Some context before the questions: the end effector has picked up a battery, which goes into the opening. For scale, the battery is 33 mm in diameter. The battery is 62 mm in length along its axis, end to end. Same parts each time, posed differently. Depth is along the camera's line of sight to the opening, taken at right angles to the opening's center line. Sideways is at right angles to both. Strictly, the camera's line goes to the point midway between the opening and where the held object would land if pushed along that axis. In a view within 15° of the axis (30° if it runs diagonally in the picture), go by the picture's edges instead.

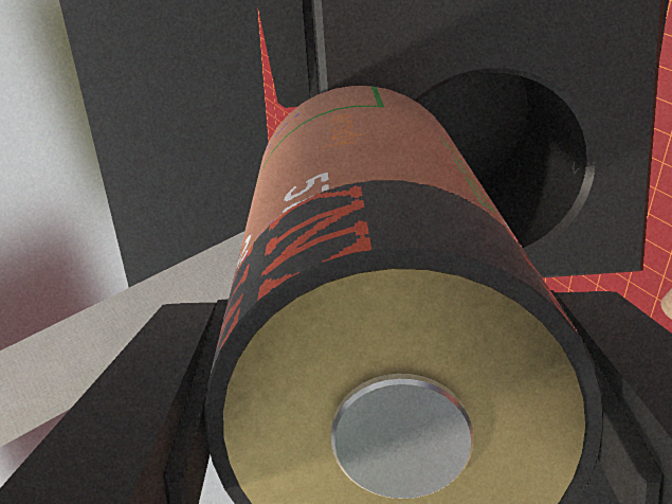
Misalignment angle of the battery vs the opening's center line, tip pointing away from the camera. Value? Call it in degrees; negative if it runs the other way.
3.8
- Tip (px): (358,181)
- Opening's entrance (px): (486,171)

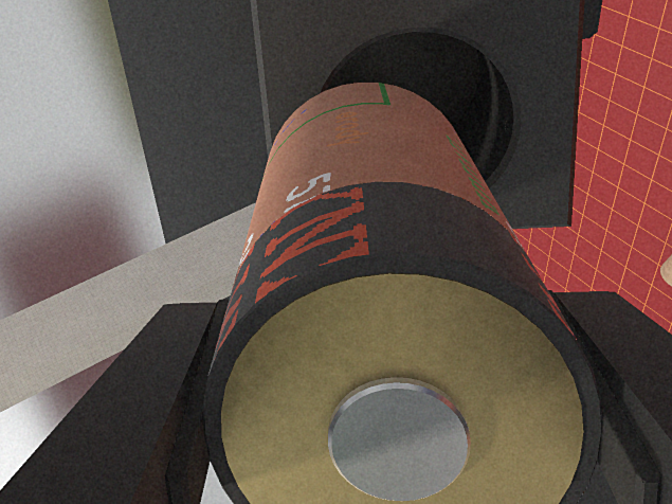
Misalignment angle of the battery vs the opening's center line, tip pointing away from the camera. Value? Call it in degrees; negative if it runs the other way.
5.1
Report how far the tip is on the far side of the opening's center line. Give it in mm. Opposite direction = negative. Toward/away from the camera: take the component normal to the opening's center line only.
3.8
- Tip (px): (365,178)
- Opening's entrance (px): (415,127)

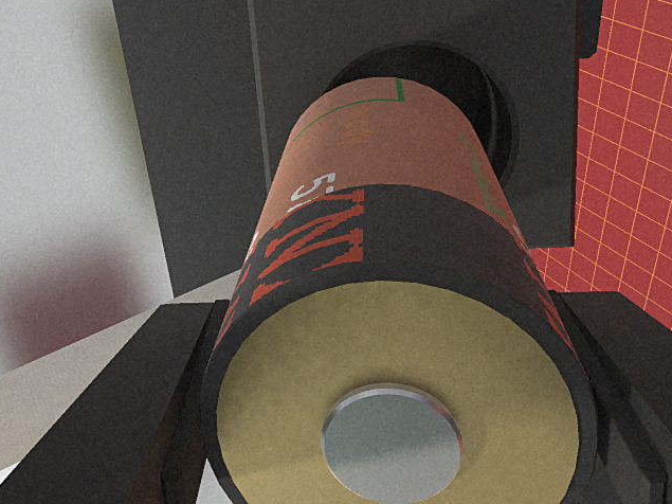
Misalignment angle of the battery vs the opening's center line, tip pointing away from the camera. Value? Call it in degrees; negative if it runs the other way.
-0.4
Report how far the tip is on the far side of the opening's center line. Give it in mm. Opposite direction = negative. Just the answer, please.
2.0
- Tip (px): (381,173)
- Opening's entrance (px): (413,141)

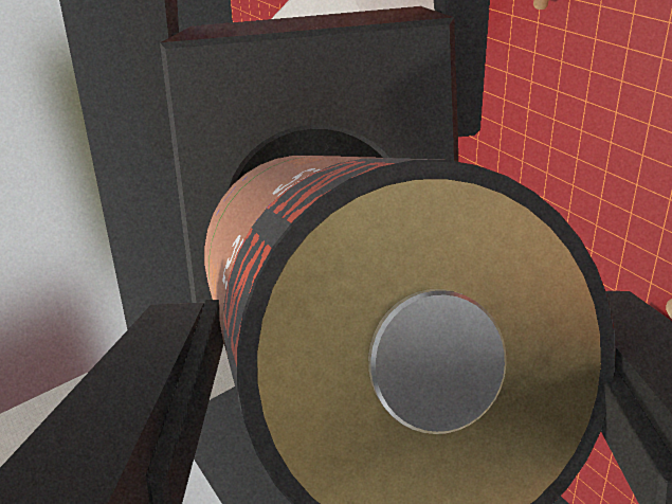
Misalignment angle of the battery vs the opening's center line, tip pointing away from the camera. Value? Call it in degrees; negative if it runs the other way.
14.8
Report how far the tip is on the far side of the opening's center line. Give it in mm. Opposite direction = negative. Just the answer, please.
0.6
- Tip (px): (301,252)
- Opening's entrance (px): (316,214)

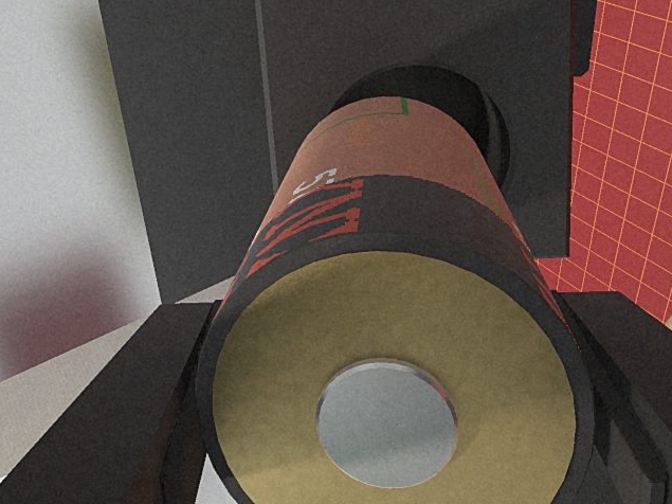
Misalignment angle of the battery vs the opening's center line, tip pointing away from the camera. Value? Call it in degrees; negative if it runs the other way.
4.6
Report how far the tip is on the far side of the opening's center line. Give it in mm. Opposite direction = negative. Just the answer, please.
0.9
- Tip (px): (387,193)
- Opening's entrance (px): (415,157)

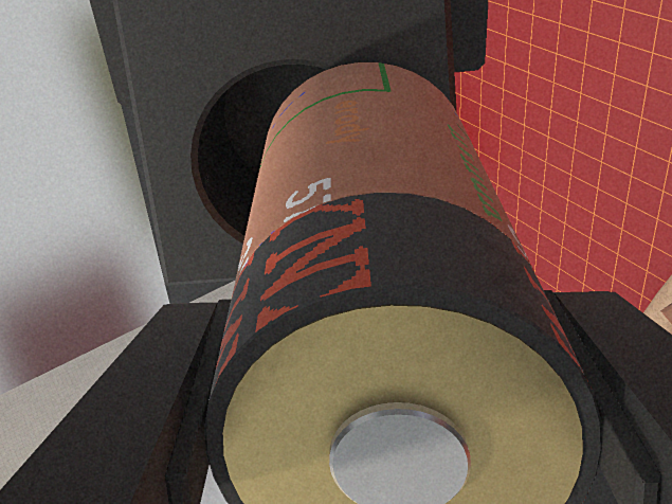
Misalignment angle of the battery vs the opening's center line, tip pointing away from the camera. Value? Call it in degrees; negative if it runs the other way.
-5.4
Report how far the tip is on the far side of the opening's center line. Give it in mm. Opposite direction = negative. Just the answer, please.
-1.7
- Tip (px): (364,157)
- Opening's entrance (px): (294,162)

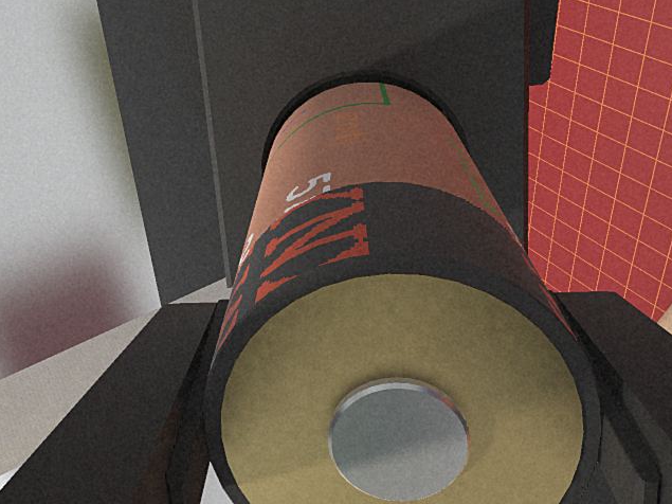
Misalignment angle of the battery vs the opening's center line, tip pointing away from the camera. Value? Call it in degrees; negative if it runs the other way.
0.0
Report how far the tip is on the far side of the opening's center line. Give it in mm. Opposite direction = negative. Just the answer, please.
0.0
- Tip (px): (365,178)
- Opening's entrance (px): (364,171)
